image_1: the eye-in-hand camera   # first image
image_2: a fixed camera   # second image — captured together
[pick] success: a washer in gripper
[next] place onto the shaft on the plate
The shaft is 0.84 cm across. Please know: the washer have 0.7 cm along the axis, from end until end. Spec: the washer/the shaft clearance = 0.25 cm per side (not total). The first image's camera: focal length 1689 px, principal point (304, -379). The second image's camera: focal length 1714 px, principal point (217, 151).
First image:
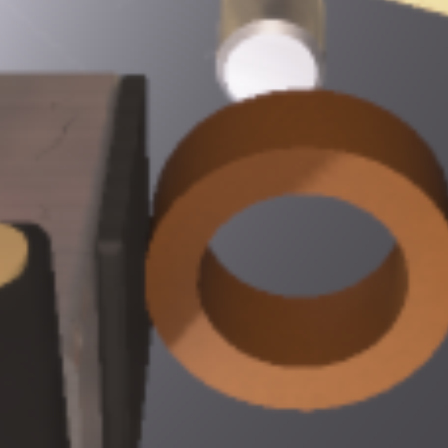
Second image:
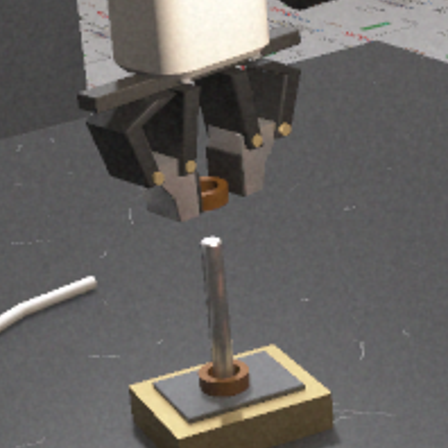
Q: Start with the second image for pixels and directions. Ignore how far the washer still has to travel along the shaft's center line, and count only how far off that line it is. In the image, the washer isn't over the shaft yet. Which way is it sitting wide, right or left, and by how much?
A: Left, 1.8 mm
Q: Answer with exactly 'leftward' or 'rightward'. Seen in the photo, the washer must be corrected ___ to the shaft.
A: rightward
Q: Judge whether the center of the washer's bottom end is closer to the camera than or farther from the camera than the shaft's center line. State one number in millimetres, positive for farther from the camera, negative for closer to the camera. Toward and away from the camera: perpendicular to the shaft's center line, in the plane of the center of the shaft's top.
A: -1.3
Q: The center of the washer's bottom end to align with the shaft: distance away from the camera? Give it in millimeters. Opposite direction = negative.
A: 1.3
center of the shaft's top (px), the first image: (270, 73)
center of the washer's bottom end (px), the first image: (301, 214)
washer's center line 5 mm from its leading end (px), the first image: (302, 265)
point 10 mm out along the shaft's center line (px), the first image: (269, 154)
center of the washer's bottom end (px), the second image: (202, 202)
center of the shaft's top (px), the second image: (211, 240)
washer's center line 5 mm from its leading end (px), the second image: (201, 190)
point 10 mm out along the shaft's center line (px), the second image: (208, 216)
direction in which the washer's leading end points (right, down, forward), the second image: [0.09, 0.94, 0.34]
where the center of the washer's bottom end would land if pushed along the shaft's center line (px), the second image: (206, 242)
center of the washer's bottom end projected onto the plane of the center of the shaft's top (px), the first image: (299, 74)
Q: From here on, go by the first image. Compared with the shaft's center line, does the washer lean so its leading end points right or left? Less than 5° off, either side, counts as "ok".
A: ok
